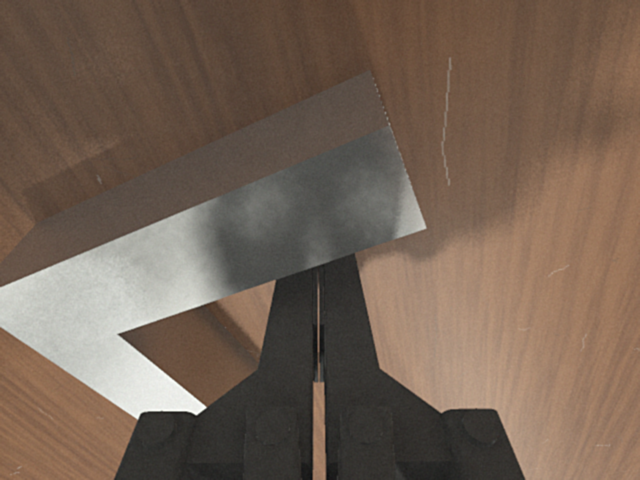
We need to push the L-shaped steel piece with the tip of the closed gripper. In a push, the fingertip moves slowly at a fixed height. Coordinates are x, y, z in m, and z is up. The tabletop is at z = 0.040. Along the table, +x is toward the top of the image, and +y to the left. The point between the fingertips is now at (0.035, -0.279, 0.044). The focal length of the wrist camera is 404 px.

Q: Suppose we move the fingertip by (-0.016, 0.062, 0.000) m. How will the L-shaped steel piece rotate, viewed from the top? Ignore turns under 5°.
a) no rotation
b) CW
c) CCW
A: b

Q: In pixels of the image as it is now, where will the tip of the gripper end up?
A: (73, 325)

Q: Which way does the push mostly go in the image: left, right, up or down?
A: left

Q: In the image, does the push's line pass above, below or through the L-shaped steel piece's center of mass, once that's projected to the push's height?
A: Below it
